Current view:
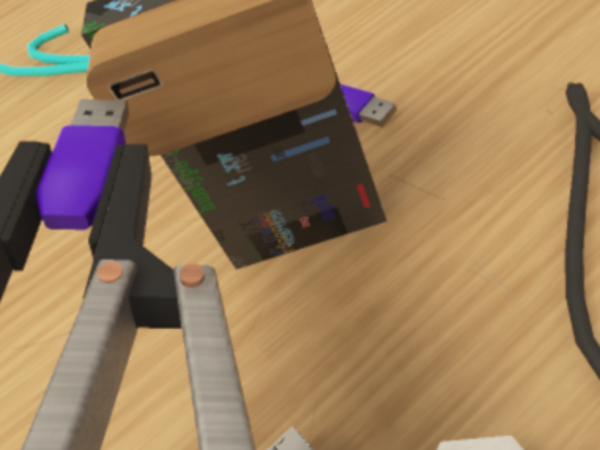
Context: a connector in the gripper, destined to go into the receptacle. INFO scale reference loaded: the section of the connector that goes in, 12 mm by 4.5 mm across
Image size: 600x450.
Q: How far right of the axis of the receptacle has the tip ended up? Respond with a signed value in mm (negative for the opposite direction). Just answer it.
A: -7.1

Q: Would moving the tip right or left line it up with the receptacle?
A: Right

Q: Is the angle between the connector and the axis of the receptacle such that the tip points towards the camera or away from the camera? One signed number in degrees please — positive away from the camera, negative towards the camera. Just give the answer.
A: -2

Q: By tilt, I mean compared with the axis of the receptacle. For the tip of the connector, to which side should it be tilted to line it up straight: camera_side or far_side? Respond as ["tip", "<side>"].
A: ["tip", "far_side"]

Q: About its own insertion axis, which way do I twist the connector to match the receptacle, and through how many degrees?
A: Counterclockwise, through 20 degrees.

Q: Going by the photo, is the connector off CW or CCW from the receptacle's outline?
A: It's off 20° CW.

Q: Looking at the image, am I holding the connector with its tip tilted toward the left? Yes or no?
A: No

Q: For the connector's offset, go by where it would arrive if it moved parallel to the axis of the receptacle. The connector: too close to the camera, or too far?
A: Too far

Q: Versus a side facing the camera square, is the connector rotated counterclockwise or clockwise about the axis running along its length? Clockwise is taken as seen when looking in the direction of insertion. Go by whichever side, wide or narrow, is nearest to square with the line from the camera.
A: Counterclockwise
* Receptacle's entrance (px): [135, 85]
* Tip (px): [105, 106]
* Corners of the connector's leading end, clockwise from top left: [79, 98], [127, 99], [129, 113], [83, 112]
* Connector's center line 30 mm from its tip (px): [76, 189]
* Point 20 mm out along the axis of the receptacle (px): [132, 134]
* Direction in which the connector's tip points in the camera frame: [-0.01, -0.69, 0.73]
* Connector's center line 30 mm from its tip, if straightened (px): [96, 187]
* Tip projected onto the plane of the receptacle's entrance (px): [106, 92]
